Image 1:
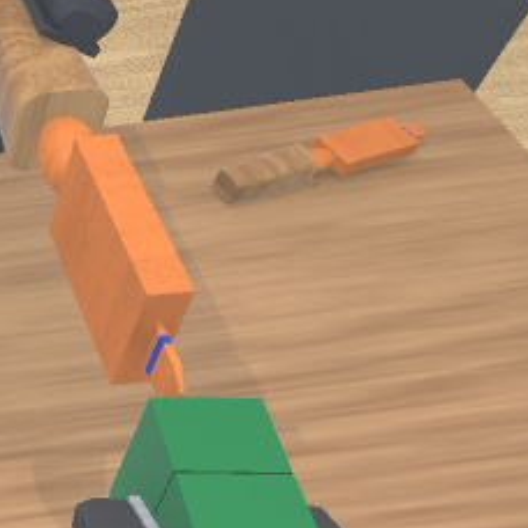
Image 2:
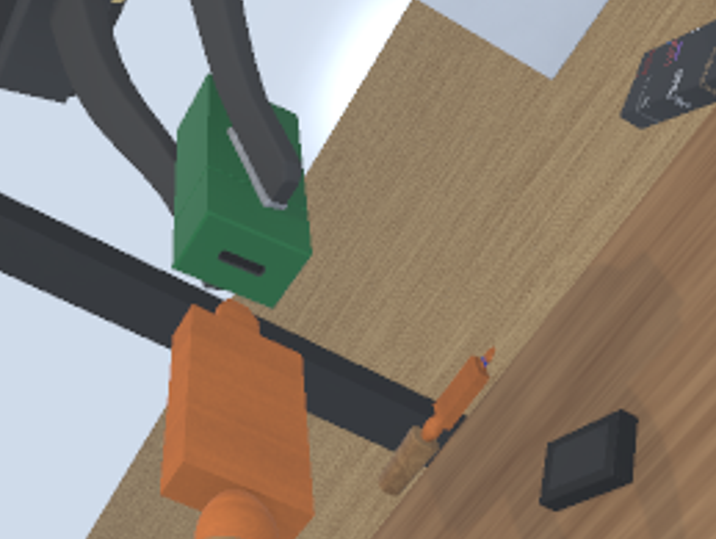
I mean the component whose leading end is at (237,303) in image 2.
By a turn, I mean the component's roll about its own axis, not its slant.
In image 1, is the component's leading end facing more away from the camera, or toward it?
Toward

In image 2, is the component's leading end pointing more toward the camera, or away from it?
Away

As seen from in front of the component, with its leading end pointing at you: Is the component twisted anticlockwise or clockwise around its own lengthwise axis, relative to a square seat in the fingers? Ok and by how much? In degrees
Anticlockwise, 29°

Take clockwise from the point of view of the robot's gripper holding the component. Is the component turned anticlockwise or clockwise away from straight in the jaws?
Clockwise
